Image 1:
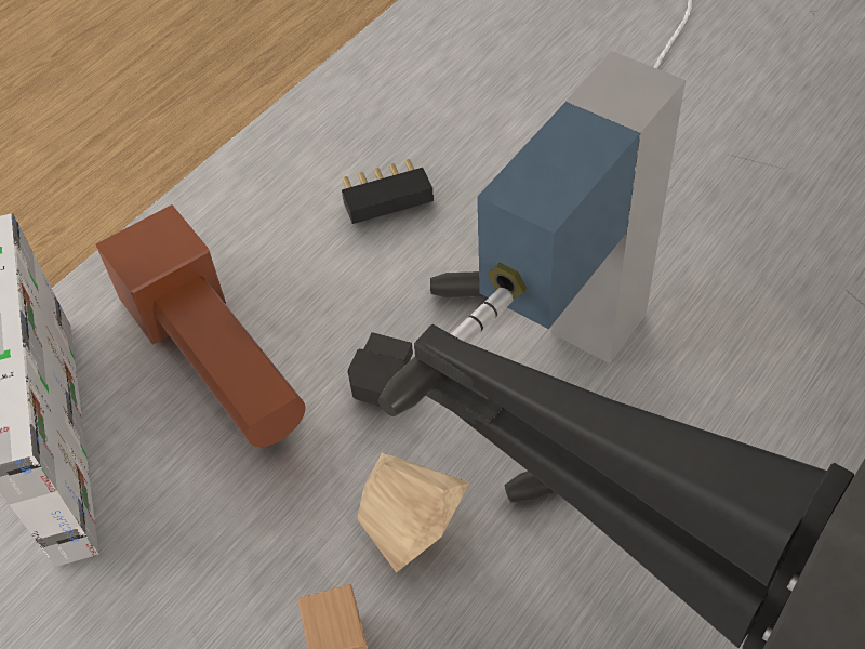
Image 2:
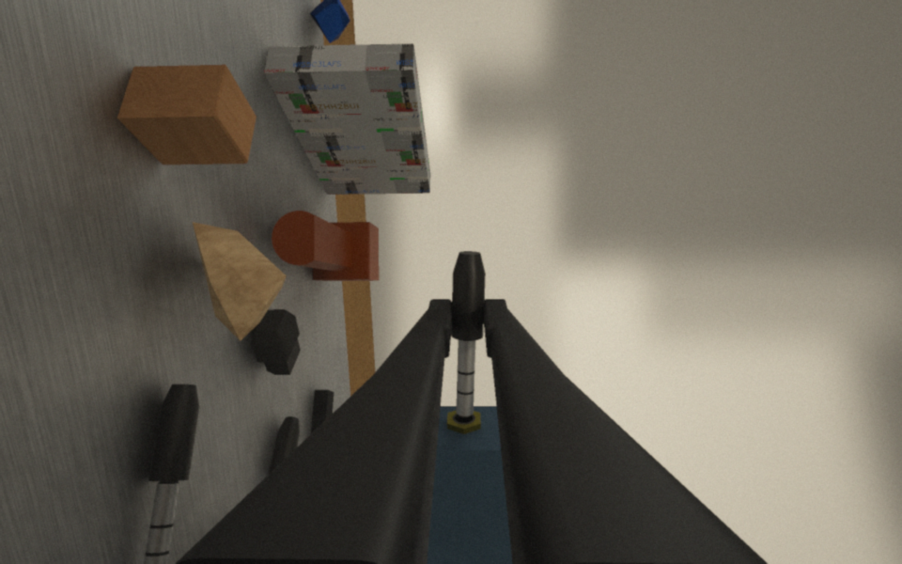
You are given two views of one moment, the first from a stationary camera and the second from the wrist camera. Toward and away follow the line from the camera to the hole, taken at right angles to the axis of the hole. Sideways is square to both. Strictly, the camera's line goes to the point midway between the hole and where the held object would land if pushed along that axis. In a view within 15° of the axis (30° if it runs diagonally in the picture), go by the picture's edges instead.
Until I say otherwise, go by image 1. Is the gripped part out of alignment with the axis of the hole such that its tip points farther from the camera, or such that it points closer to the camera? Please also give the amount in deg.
0°

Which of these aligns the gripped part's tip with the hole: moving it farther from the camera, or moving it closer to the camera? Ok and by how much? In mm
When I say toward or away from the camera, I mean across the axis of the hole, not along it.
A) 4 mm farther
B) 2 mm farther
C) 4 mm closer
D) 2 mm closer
B

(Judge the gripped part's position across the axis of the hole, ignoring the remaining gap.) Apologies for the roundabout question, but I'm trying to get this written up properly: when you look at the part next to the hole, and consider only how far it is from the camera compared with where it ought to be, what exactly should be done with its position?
Move it farther from the camera
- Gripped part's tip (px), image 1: (507, 293)
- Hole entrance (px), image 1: (505, 283)
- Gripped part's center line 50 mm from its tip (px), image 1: (407, 387)
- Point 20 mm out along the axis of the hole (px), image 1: (471, 322)
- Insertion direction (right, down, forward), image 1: [0.59, -0.66, 0.47]
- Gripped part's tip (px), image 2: (464, 414)
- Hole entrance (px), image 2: (463, 417)
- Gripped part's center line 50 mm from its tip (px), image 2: (468, 280)
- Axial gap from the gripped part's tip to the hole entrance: 3 mm
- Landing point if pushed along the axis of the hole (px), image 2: (464, 422)
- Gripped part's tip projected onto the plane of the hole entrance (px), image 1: (512, 286)

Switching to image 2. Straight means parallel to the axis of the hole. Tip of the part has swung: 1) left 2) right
1

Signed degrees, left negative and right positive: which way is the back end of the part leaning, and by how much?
+2°

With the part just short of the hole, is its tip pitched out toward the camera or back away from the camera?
Out toward the camera

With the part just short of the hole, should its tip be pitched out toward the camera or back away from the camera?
Back away from the camera
